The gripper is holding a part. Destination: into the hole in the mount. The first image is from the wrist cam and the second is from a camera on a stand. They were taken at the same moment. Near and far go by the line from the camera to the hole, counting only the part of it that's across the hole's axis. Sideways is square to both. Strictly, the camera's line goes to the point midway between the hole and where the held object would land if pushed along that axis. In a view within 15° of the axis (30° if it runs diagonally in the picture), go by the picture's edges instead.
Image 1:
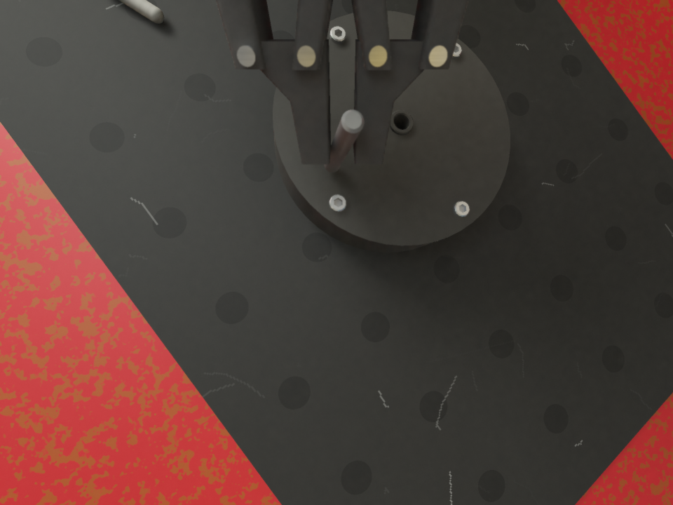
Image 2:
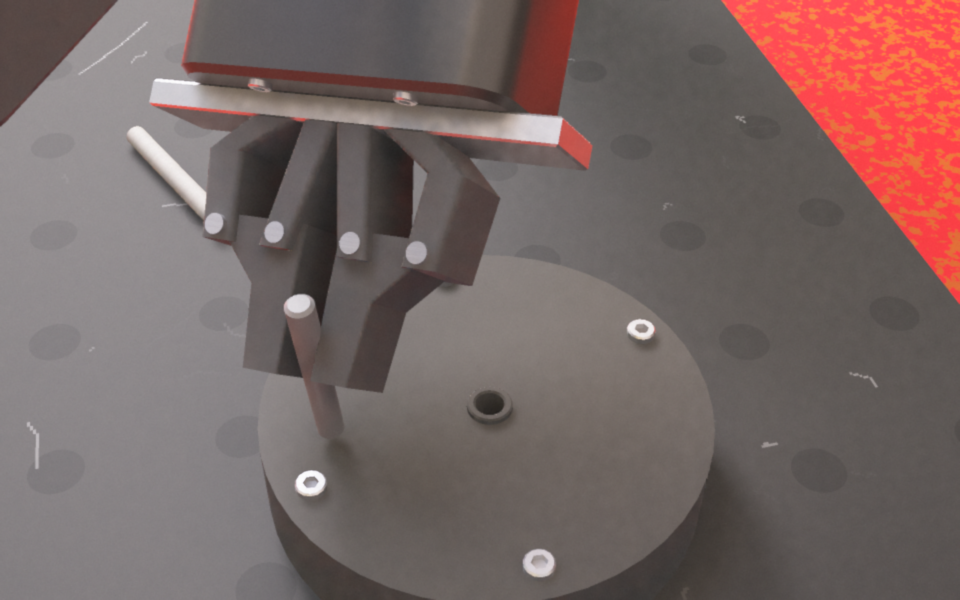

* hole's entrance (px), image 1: (402, 121)
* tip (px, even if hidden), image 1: (331, 165)
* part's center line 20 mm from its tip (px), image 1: (339, 150)
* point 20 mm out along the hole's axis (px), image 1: (421, 92)
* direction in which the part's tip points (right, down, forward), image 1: [-0.16, -0.01, 0.99]
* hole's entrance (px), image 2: (489, 402)
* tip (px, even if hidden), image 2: (331, 429)
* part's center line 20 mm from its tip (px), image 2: (318, 378)
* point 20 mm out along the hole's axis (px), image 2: (491, 343)
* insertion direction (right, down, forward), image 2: [-0.01, 0.72, 0.69]
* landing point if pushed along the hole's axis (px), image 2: (331, 430)
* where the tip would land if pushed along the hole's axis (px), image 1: (331, 165)

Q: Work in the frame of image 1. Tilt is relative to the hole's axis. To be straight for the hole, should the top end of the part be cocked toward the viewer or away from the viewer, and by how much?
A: Away from the viewer, 6.9°

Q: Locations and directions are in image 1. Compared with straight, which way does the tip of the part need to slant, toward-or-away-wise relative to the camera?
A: Toward the camera

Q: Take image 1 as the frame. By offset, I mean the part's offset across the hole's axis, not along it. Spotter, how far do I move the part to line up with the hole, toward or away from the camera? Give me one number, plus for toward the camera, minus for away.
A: -33.2 mm

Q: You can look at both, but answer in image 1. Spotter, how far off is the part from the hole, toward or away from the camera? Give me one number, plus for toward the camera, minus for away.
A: +33.2 mm

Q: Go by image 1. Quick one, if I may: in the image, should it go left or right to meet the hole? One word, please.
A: right

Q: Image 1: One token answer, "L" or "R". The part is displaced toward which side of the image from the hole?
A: L

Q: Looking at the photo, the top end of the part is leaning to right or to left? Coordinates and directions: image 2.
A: left

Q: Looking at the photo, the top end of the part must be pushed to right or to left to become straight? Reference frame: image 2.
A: right

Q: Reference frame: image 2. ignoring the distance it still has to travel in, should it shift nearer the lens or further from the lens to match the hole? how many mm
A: further from the lens, 6.1 mm

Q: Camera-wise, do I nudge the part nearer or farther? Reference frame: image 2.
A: farther

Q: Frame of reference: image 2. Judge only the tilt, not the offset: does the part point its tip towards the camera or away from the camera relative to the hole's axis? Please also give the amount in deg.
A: 6.5° away

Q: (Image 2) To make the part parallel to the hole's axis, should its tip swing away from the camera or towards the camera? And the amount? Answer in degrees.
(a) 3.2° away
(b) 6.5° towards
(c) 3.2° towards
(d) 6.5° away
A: b
